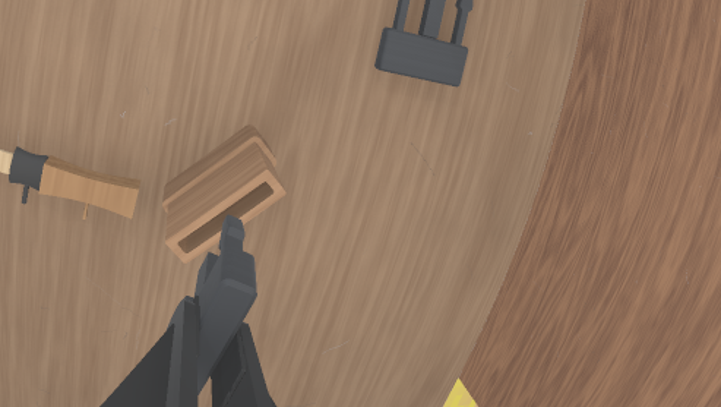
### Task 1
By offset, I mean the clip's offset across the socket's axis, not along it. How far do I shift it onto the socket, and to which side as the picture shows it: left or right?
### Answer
6.1 mm to the right
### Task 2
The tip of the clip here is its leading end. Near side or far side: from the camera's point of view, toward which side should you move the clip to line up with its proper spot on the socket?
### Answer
Near side
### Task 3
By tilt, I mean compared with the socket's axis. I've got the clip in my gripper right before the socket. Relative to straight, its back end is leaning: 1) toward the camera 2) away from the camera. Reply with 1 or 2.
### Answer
1
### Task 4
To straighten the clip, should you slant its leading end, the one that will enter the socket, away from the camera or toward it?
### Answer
toward
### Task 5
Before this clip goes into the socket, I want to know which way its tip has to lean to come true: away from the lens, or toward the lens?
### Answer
Toward the lens
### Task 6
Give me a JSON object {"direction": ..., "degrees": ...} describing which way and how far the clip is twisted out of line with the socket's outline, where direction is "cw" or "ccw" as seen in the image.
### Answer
{"direction": "ccw", "degrees": 28}
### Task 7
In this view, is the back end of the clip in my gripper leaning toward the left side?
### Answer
Yes
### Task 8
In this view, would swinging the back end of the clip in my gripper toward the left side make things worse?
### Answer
Yes
